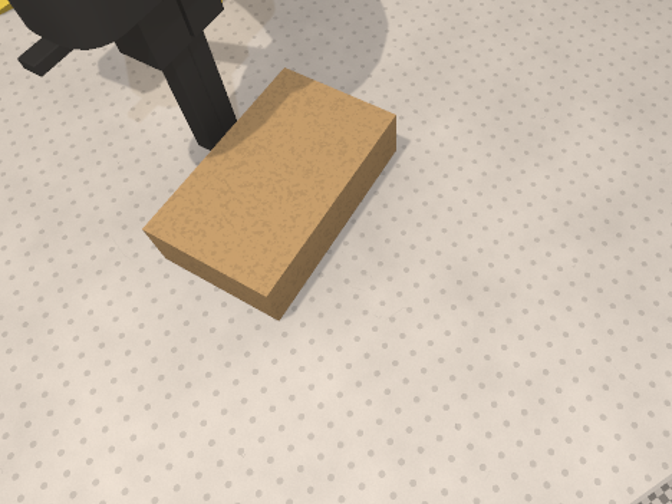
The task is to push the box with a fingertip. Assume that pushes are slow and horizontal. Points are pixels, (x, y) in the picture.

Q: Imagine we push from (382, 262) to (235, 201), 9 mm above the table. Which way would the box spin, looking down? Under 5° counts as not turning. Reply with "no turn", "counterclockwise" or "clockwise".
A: clockwise
